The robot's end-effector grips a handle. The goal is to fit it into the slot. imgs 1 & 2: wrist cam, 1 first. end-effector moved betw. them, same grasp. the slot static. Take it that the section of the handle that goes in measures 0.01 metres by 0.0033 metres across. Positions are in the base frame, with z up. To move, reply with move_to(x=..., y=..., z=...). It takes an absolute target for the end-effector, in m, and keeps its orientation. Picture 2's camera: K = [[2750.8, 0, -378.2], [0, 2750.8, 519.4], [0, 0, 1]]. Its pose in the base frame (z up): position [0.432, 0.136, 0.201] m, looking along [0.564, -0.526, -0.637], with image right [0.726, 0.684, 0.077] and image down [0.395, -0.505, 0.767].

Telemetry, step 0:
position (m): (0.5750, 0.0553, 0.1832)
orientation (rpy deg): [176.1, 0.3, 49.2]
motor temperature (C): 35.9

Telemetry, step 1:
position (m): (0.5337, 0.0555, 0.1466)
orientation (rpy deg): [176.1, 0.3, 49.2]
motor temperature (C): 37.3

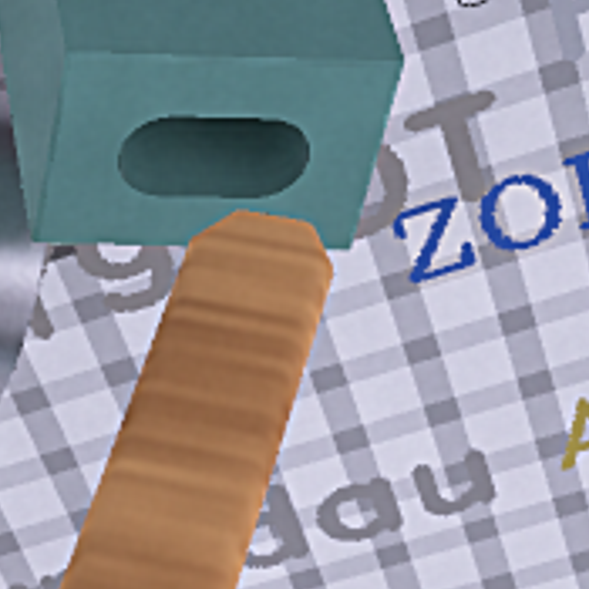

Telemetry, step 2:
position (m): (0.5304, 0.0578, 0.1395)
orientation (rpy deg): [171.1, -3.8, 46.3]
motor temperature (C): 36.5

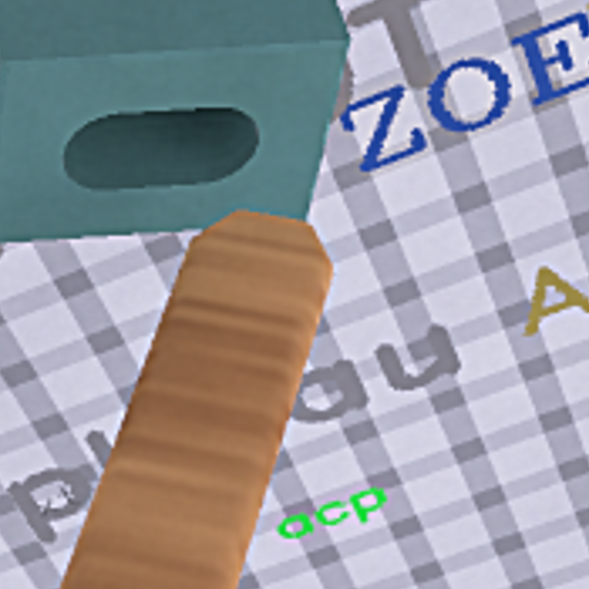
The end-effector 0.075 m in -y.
move_to(x=0.5304, y=-0.0172, z=0.1395)
